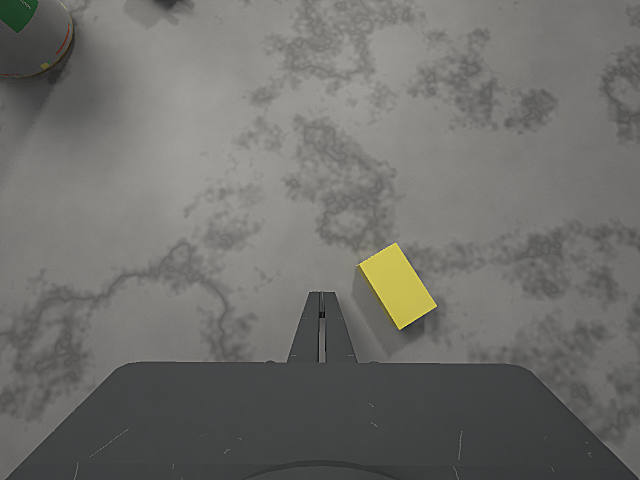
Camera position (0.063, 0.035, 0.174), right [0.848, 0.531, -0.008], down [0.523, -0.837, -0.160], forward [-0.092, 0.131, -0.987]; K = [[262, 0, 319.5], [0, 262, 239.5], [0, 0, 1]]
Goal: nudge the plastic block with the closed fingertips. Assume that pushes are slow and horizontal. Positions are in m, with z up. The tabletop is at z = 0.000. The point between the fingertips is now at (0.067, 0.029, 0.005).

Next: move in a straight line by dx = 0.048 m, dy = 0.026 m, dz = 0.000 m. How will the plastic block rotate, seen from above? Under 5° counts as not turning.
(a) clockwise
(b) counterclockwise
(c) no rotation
b
